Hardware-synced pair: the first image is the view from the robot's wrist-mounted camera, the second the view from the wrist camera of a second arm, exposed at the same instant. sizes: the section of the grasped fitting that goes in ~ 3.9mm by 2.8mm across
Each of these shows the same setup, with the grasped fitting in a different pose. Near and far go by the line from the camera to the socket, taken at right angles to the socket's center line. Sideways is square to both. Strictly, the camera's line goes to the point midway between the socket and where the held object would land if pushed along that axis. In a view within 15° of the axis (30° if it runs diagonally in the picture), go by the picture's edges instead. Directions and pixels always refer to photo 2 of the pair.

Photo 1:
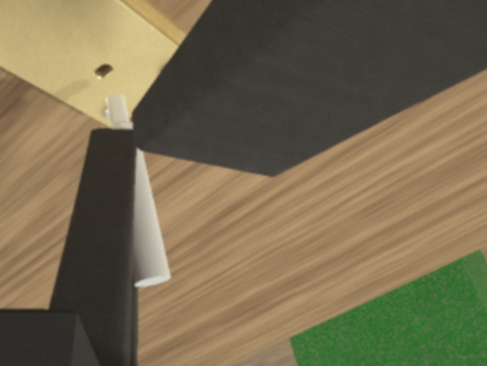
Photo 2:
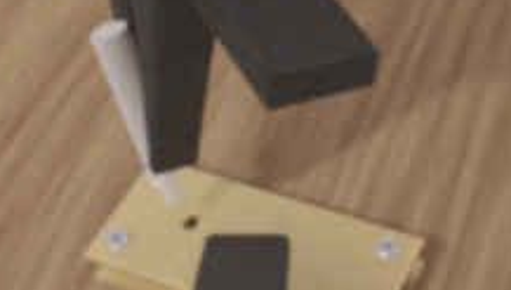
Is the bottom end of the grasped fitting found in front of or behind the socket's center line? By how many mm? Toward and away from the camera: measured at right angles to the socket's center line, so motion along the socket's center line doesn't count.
0.5 mm in front
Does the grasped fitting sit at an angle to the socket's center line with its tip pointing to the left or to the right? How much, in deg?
2° right
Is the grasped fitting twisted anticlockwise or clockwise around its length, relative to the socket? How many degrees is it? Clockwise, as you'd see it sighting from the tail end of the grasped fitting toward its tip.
37° clockwise
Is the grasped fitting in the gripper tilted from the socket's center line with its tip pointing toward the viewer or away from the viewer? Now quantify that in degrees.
2° toward
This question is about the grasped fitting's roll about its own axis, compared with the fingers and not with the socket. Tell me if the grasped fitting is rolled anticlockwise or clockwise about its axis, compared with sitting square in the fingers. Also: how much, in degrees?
1° anticlockwise
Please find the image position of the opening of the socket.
[190, 221]
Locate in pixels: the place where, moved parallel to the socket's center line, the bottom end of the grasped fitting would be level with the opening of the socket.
[184, 224]

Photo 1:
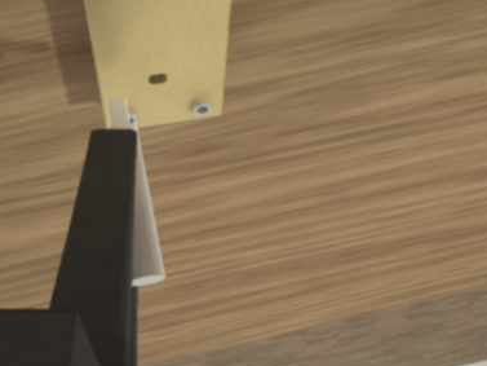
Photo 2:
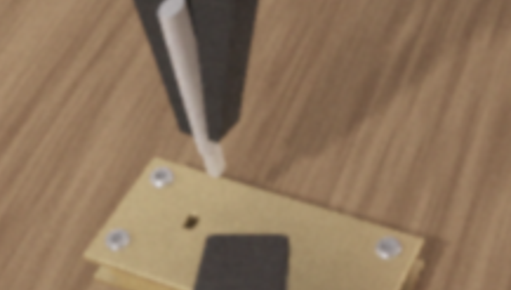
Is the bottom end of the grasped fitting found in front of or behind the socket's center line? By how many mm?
5.9 mm behind
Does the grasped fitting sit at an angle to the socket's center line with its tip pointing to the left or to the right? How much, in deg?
0°
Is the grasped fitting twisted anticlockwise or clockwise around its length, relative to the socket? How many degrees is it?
1° anticlockwise
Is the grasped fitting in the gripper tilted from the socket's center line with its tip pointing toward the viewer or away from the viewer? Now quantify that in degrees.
0°
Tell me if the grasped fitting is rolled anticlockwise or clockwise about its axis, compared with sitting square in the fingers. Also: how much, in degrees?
0°
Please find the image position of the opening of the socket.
[190, 221]
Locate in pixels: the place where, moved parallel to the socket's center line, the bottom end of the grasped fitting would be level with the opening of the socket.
[222, 190]
